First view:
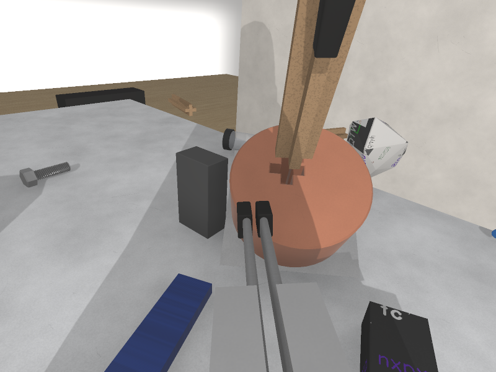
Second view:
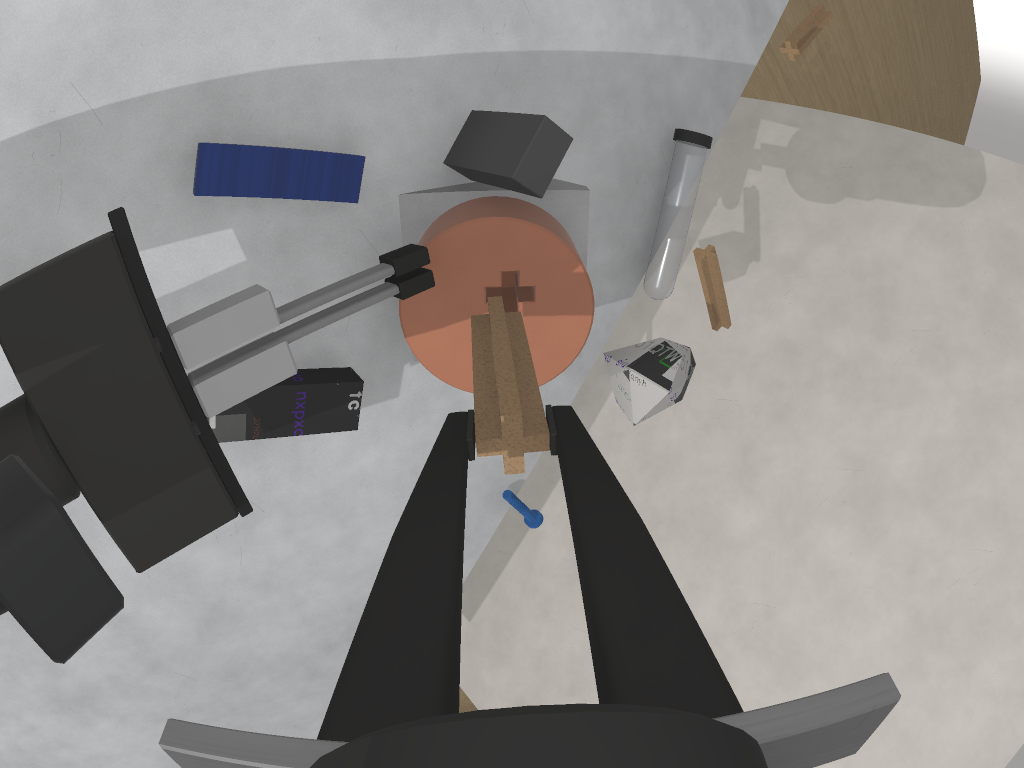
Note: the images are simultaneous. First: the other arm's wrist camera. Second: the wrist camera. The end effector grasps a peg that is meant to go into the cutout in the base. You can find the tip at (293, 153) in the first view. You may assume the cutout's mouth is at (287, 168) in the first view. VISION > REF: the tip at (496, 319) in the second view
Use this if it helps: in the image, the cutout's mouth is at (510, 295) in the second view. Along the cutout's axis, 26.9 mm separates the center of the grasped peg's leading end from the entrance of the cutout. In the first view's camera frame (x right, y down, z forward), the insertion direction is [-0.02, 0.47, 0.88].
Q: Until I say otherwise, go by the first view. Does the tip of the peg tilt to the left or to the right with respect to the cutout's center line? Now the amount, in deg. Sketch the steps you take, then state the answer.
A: Tip at (293, 153)
50 mm back along its center line: (310, 82)
If it were straight, that would be at (312, 86)
The difference has a component of 2.3 px to the left
At about 2.39 px/mm, that's 2.3 / 2.39 = 1.0 mm
Its tail end leans asin(1.0 / 50) = 1° that way, so its tip points to the right
Answer: right, 1°
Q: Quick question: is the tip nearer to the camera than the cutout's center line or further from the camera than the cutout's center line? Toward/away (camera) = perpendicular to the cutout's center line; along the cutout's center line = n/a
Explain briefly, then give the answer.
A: The first view: tip at (293, 153), cutout at (287, 168)
The second view: tip at (496, 319), cutout at (510, 295)
Let g be the gap along the axis, d the offset away from the first view's camera, and s the offset to the right in the first view
s ≈ 1.4 mm
In the first view it looks 9.0 mm out along the axis: 0.54 g + 0.84 d - 0.01 s = 9.0
In the second view it looks -6.7 mm across the axis (right is positive): 0.96 d - 0.26 s = -6.7
Solving: g = 27.0 mm, d = -6.6 mm
Answer: nearer
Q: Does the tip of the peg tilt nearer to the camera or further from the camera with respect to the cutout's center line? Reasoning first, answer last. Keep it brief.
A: Tip at (293, 153)
50 mm back along its center line: (310, 82)
If it were straight, that would be at (312, 86)
The difference has a component of 3.5 px further from the camera
At about 1.68 px/mm, that's 3.5 / 1.68 = 2.1 mm
Its tail end leans asin(2.1 / 50) = 2° that way, so its tip points nearer to the camera
Answer: nearer
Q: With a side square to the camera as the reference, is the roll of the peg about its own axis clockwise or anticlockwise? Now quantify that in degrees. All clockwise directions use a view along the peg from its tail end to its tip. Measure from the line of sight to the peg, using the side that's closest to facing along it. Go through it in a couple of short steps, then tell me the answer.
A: Across its tip, its midline runs from (275, 153) to (312, 154)
Square to the camera, that would run from (275, 149) to (311, 158)
So it's rolled about 13° anticlockwise
Answer: anticlockwise, 13°
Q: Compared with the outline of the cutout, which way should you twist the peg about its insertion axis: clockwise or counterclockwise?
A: Twist it clockwise.
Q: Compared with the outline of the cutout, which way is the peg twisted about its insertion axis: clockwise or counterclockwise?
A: It's twisted counterclockwise.
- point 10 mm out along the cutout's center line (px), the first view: (289, 160)
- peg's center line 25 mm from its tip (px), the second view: (499, 346)
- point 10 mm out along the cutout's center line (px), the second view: (510, 303)
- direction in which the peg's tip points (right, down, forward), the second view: [-0.08, -0.50, 0.86]
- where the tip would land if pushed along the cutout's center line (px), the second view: (495, 295)
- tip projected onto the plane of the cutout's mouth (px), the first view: (287, 177)
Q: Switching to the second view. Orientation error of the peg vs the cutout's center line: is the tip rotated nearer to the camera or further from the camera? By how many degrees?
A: further, 1°
